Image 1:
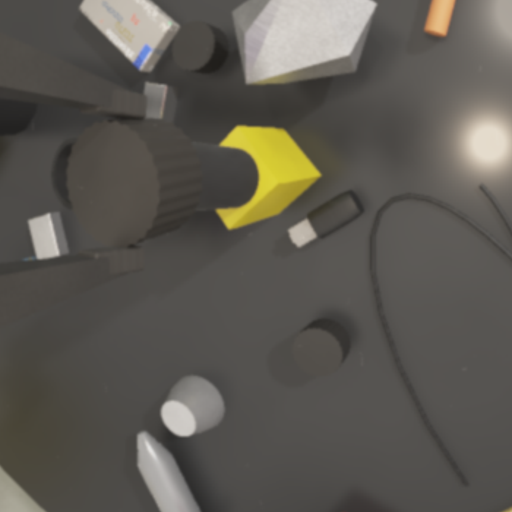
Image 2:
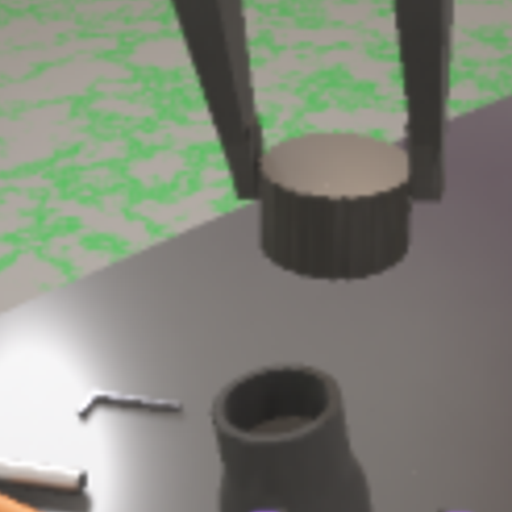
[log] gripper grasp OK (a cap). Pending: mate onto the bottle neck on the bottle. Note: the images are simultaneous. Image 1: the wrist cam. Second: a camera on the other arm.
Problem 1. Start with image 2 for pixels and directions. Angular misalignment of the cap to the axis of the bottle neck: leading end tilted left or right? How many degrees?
8.2° left
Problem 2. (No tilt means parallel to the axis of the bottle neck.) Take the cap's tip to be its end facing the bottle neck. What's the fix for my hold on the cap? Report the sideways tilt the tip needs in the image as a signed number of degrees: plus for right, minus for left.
8.2°
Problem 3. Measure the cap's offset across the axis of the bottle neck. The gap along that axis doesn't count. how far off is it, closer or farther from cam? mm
farther, 41 mm
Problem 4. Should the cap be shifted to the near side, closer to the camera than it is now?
Yes
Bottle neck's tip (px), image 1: (72, 173)
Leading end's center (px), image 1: (154, 176)
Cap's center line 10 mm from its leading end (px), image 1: (131, 180)
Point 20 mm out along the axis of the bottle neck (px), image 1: (25, 172)
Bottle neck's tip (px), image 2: (275, 401)
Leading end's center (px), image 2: (334, 242)
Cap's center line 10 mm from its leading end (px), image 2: (335, 200)
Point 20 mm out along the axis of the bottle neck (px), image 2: (259, 310)
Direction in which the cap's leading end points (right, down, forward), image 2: [-0.04, 0.81, 0.58]
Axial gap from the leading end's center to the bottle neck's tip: 0.008 m
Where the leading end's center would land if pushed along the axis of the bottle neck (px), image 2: (338, 276)
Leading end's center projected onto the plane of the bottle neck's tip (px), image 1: (173, 176)
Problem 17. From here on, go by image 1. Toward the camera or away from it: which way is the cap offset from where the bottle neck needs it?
Toward
